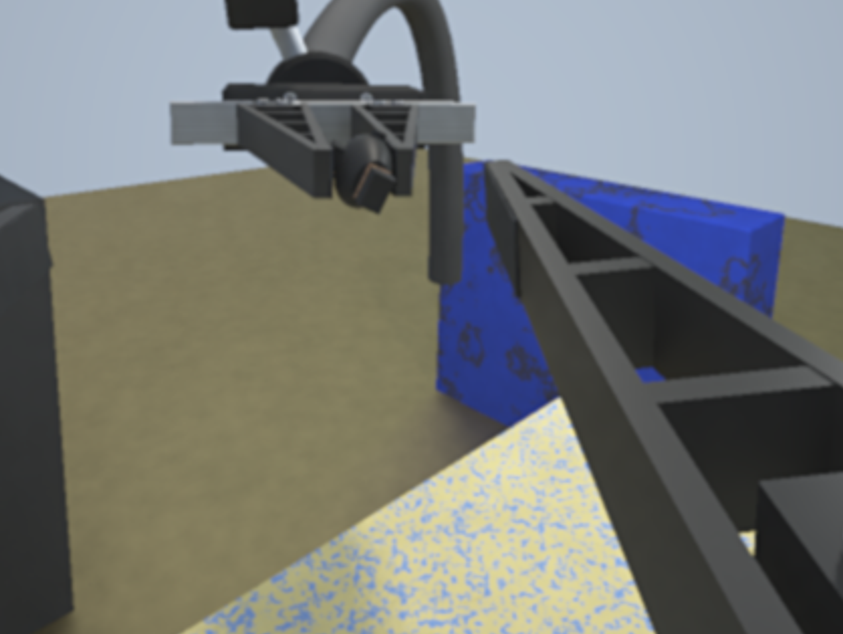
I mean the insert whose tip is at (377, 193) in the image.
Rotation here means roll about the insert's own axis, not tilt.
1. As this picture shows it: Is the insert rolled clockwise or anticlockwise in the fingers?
Clockwise

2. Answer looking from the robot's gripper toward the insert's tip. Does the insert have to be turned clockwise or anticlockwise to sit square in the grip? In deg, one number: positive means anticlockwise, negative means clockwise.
-25

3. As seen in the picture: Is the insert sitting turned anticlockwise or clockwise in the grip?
Clockwise
